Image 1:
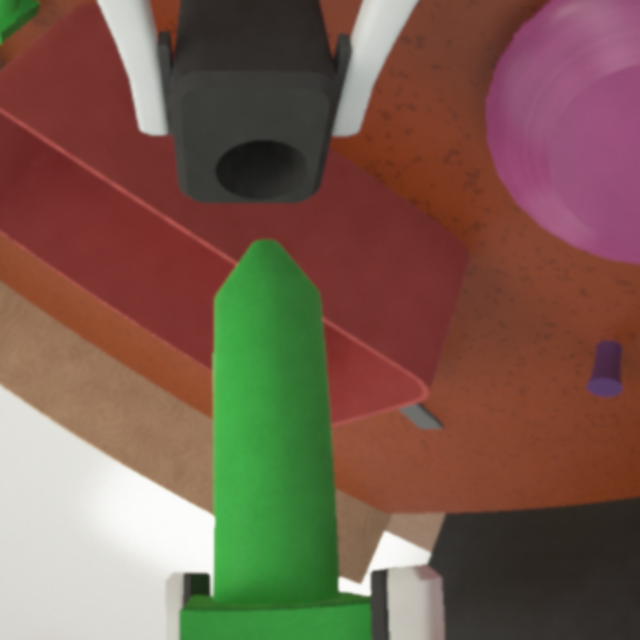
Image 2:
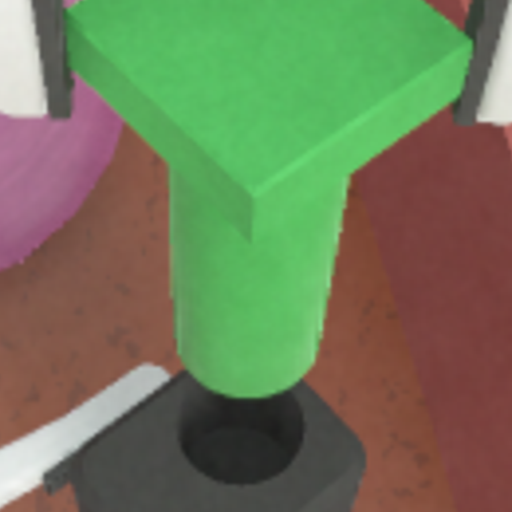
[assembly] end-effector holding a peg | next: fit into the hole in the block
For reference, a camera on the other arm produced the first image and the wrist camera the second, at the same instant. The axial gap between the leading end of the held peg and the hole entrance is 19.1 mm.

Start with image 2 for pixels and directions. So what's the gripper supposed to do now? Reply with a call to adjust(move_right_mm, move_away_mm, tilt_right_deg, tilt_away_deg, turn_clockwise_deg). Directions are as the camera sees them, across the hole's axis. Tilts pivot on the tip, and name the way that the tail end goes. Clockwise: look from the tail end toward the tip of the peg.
adjust(0.0, 0.0, 0, 0, 0)

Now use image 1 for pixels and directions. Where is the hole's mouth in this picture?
(261, 171)

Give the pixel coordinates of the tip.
(265, 247)

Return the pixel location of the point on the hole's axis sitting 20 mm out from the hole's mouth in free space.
(265, 251)

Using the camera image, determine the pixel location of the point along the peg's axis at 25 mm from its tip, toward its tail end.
(270, 369)

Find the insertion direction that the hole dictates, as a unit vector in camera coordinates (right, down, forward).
[-0.01, -0.84, 0.55]

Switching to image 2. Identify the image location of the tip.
(244, 370)

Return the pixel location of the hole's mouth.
(240, 425)

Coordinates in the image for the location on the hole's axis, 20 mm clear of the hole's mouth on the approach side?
(244, 367)

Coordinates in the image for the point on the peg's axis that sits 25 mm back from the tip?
(250, 280)

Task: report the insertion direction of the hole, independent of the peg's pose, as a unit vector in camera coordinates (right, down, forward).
[-0.01, 0.46, 0.89]

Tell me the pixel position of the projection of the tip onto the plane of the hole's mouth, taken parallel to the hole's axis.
(240, 425)

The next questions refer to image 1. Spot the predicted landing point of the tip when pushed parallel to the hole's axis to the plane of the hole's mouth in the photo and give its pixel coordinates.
(261, 171)

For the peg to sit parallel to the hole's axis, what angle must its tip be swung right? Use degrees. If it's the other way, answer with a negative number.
0.0

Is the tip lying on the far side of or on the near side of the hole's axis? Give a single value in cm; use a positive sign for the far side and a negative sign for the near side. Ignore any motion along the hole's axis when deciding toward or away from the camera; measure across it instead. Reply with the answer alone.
0.0
